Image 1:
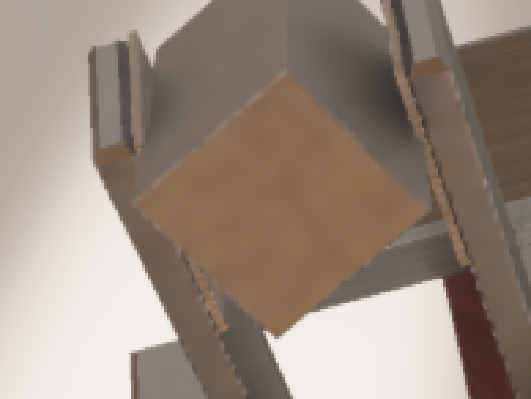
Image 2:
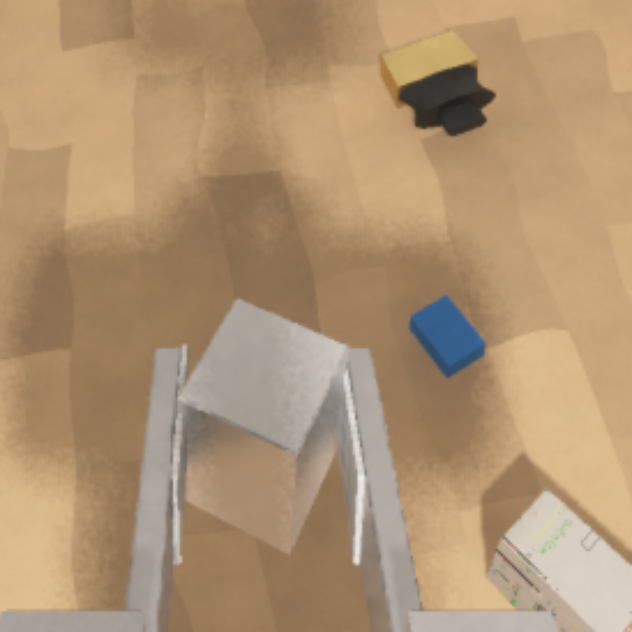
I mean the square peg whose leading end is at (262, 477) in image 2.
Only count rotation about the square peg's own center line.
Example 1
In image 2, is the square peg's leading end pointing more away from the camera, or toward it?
away
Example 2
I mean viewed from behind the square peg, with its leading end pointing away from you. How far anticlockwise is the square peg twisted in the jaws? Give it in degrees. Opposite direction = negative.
-27
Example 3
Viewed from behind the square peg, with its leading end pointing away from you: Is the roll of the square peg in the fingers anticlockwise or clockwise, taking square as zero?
clockwise
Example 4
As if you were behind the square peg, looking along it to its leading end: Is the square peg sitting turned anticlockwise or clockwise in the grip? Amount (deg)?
clockwise, 27°
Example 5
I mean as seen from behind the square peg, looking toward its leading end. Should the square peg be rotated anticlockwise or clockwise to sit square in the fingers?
anticlockwise
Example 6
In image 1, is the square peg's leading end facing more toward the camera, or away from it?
toward
